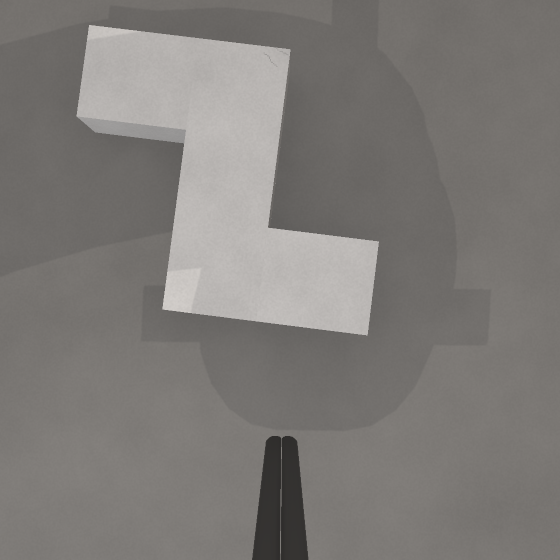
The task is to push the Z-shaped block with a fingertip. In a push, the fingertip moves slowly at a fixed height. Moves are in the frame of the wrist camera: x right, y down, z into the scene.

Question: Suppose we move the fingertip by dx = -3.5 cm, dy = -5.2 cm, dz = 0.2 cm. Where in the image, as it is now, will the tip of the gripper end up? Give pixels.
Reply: (173, 278)

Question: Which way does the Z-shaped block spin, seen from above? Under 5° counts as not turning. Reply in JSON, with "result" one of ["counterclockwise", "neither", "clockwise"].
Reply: {"result": "clockwise"}
